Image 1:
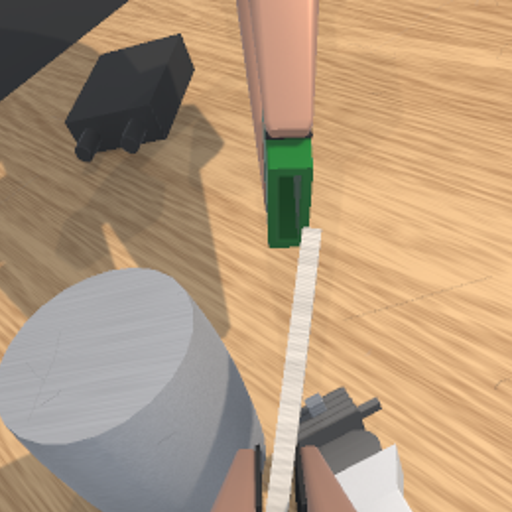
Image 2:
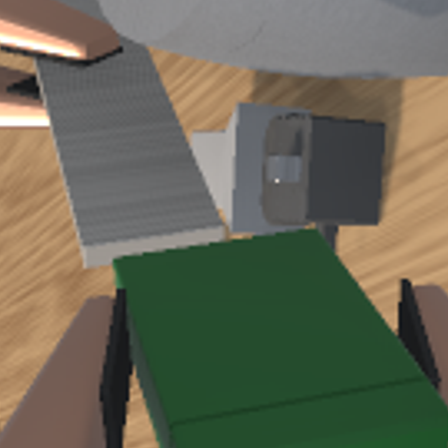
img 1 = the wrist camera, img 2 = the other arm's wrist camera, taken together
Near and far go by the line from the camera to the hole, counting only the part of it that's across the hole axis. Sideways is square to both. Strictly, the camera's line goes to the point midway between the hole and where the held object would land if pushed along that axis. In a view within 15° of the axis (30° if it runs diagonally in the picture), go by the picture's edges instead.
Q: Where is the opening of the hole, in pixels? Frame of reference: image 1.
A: [289, 211]
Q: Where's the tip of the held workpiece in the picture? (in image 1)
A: [309, 258]
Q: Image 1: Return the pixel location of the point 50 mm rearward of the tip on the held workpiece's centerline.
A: [283, 465]
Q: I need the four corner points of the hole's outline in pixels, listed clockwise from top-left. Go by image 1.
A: [279, 177], [301, 177], [297, 240], [278, 241]
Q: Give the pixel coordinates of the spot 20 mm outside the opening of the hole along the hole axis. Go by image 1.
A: [293, 281]
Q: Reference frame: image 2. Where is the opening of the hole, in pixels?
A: [219, 277]
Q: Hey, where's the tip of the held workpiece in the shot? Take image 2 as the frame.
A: [155, 247]
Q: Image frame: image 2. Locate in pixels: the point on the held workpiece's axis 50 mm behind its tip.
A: [100, 86]
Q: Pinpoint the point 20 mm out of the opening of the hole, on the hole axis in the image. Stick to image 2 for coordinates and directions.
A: [187, 213]
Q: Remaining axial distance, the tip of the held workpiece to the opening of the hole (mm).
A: 18 mm
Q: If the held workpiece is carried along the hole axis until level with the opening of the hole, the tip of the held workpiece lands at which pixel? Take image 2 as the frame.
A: [180, 307]
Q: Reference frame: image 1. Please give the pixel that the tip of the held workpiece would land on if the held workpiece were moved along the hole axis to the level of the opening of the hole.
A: [305, 194]
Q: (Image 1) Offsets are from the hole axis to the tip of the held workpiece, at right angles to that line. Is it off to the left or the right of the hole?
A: right
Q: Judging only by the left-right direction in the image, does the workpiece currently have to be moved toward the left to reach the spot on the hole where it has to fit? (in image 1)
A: Yes
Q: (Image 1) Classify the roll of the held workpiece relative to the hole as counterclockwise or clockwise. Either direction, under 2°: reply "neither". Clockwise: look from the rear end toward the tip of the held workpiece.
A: neither
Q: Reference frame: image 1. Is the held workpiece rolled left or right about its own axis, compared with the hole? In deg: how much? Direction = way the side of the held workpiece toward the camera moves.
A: 0°
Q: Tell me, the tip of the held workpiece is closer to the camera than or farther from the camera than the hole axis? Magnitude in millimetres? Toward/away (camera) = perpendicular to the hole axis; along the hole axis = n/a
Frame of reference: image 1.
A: Closer, 5 mm
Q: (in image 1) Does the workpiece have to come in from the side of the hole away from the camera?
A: No
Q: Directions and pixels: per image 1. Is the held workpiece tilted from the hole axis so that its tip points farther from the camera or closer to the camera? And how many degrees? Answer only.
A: Farther, 1°
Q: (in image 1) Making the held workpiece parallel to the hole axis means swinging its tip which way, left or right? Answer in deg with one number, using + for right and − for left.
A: -9
